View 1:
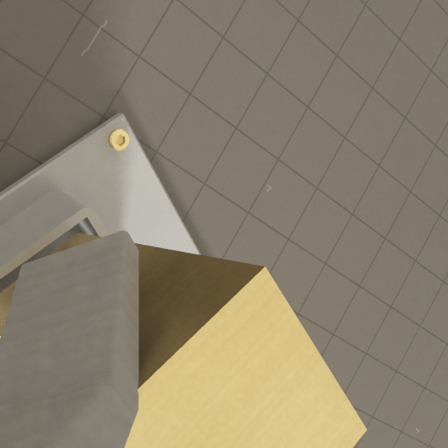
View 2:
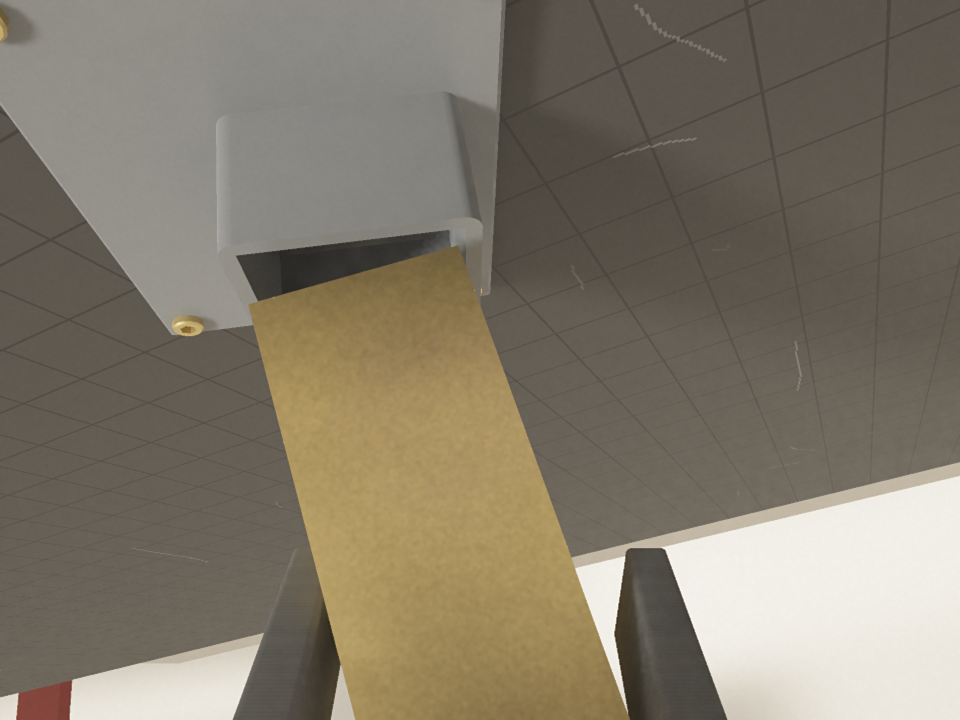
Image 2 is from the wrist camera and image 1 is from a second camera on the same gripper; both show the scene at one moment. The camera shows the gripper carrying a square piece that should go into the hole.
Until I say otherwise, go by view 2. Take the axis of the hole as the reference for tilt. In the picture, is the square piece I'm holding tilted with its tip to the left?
Yes
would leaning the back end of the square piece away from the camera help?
no
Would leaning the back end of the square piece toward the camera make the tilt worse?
No
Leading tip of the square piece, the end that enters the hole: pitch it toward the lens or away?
Away
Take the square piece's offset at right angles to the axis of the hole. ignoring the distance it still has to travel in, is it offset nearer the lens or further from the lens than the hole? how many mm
nearer the lens, 2.5 mm
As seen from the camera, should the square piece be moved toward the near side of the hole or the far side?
far
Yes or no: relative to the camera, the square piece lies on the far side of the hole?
No
